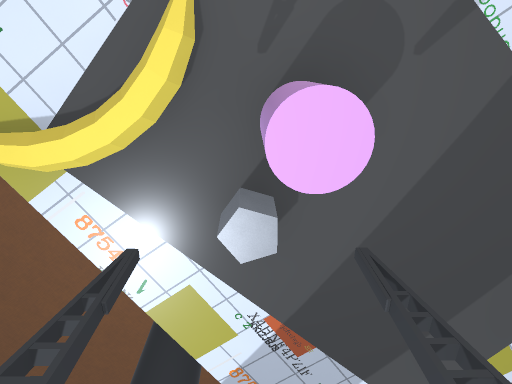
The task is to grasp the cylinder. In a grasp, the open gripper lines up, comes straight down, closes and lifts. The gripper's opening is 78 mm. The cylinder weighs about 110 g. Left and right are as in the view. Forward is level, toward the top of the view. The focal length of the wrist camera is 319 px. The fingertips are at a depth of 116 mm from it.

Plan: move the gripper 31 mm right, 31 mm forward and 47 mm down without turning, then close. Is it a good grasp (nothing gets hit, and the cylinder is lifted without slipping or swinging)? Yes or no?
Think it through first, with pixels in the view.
Open fingertips: (230, 141) and (396, 142)
Their height above the table: 58 mm
Way in: clear.
The fingers overlap it by 4 mm from their tips.
Width at the pads: 50 mm
Once gripped, the pads press on it head-on.
Weight: about 110 g
Center of mass: (307, 131), 1 mm horizontally from the middle of where it's gripped
The pads can hold that.
Answer: Yes

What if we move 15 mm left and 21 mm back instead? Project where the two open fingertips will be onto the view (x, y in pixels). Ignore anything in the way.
(106, 301) and (309, 299)

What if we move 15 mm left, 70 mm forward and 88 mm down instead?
(146, 54) and (290, 56)
